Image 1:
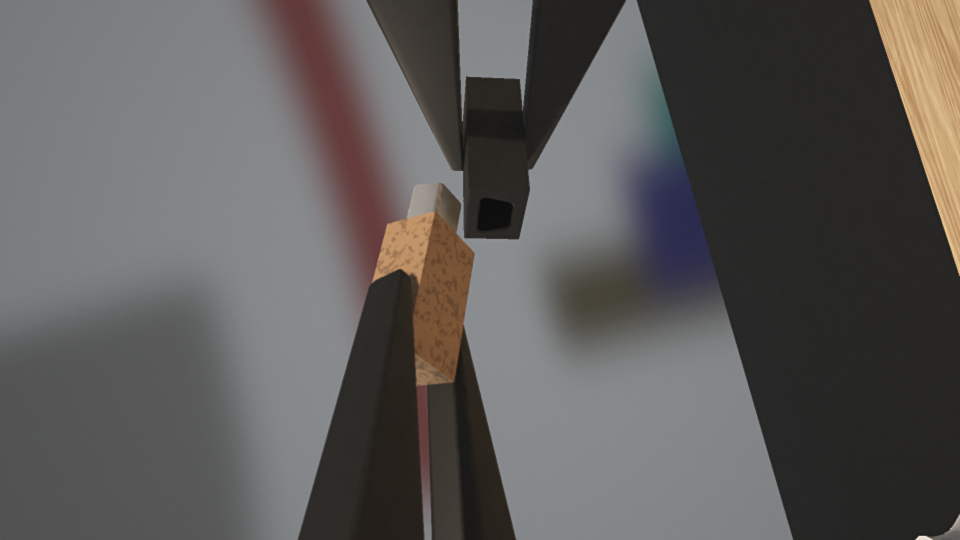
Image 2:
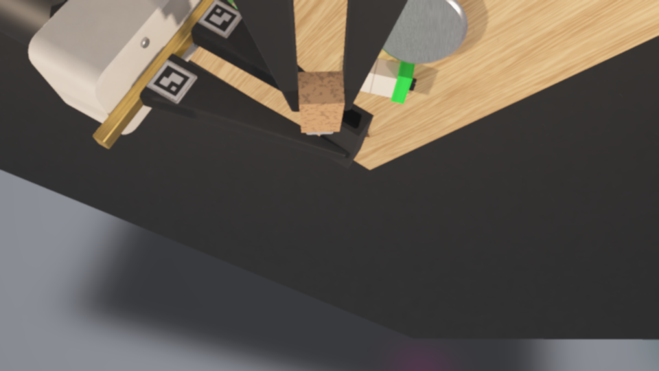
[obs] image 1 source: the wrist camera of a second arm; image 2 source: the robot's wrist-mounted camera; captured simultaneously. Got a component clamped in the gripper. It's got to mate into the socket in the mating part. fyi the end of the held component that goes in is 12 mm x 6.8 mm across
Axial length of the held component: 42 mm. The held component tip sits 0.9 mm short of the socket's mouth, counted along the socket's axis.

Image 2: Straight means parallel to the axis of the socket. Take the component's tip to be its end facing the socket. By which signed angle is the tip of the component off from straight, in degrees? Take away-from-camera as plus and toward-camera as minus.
+9°
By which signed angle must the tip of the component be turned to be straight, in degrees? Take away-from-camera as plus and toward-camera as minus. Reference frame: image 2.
-9°
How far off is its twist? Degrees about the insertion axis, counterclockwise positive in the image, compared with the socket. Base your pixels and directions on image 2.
+35
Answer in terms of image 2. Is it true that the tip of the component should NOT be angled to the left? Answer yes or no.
no
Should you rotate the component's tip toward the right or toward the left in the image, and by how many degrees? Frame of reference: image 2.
Toward the left, 2°
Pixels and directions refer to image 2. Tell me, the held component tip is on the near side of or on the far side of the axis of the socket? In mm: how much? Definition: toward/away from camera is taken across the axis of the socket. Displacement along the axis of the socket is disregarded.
Near side, 9.8 mm
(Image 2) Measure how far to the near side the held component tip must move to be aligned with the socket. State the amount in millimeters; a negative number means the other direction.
-9.8
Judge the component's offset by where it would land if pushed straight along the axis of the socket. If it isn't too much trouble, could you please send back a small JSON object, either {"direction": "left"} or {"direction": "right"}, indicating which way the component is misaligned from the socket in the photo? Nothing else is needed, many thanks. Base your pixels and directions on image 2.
{"direction": "left"}
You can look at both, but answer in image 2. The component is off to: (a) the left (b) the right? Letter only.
a
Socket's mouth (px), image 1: (495, 216)
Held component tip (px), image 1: (440, 196)
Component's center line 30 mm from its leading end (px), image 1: (416, 313)
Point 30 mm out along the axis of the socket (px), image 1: (501, 328)
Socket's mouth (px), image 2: (348, 115)
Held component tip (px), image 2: (319, 127)
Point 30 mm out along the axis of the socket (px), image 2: (359, 77)
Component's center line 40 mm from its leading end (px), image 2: (321, 89)
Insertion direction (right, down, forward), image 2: [-0.10, 0.34, 0.94]
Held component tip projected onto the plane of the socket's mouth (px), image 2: (319, 128)
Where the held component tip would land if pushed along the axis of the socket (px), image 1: (440, 193)
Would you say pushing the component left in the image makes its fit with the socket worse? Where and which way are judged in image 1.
Yes
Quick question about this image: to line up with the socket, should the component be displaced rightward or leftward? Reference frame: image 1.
It should be displaced rightward.
